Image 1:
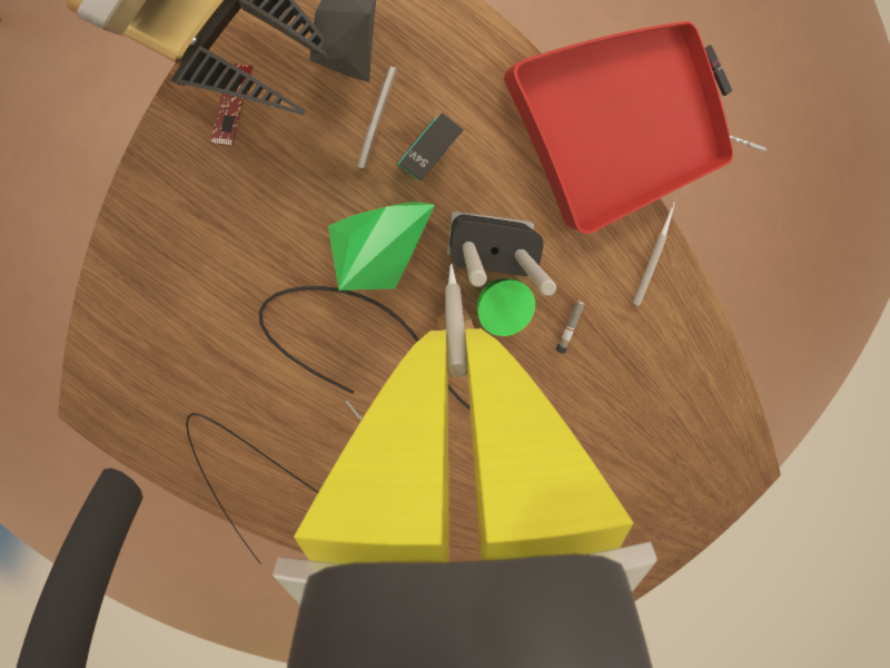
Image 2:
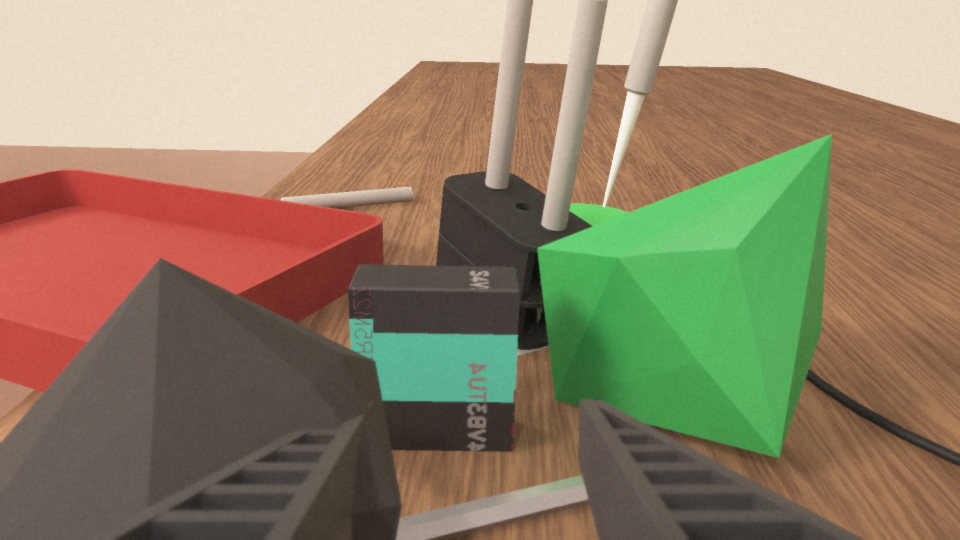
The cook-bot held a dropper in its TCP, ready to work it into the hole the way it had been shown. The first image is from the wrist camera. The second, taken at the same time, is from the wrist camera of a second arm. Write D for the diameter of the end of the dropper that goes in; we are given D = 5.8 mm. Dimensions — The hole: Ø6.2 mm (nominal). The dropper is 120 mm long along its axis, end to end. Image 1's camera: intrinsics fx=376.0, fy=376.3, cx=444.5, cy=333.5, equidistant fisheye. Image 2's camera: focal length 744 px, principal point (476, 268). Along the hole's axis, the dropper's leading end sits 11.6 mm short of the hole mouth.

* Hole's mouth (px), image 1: (494, 251)
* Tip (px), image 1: (451, 264)
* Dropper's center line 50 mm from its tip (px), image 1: (453, 296)
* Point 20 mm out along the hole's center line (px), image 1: (498, 257)
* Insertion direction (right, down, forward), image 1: [0.00, -0.42, 0.91]
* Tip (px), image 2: (604, 206)
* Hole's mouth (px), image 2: (523, 206)
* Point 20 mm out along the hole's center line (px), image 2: (531, 156)
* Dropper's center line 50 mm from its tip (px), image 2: (645, 61)
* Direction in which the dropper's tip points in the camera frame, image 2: [-0.19, 0.89, 0.40]
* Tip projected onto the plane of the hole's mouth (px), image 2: (598, 236)
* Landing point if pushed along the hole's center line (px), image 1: (450, 260)
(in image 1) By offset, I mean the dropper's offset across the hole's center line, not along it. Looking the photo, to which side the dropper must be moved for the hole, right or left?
Right
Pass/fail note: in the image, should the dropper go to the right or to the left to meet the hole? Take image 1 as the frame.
To the right
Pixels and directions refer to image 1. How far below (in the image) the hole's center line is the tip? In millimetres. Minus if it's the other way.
7.6
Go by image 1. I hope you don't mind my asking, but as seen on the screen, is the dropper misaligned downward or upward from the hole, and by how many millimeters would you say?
Downward, 7.6 mm
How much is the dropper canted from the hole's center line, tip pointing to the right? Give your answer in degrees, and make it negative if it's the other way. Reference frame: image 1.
0
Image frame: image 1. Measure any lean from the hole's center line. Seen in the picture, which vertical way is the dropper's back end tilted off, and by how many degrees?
Down, 7°
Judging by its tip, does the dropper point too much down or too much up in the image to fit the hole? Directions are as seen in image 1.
up
